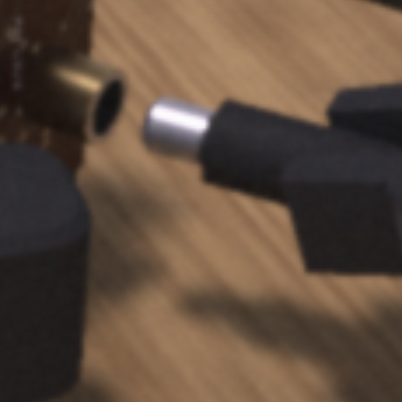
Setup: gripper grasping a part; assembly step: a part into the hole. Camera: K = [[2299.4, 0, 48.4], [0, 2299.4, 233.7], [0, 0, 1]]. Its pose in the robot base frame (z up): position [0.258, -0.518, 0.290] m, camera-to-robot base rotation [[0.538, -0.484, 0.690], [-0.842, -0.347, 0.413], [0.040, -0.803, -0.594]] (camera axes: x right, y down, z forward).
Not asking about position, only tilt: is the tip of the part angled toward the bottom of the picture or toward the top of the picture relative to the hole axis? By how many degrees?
Down, 4.9°

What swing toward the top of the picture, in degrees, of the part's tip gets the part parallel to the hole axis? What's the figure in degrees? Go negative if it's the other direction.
4.9

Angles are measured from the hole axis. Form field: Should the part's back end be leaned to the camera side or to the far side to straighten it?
The back end should be leaned 6.8° to the camera side.

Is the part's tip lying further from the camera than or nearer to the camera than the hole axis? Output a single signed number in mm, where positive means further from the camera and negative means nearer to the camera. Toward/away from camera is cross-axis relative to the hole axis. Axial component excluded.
0.8

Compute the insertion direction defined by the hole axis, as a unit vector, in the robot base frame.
[0.00, 1.00, 0.00]

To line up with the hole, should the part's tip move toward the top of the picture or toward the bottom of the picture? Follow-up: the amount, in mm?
Down, 0.2 mm

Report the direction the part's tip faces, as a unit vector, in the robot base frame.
[-0.14, 0.99, 0.00]

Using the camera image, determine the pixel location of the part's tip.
[149, 122]

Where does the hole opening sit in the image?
[107, 107]

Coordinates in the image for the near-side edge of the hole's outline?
[96, 103]

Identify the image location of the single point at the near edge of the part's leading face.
[143, 119]

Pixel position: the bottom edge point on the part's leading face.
[143, 141]

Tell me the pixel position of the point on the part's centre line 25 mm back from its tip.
[270, 156]

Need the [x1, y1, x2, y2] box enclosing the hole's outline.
[91, 78, 123, 136]

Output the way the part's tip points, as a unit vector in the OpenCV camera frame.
[-0.91, -0.28, 0.31]

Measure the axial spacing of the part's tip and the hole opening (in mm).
8.9 mm

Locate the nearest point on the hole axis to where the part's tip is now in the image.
[147, 122]

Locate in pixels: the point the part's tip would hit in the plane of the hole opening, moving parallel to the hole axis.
[109, 107]
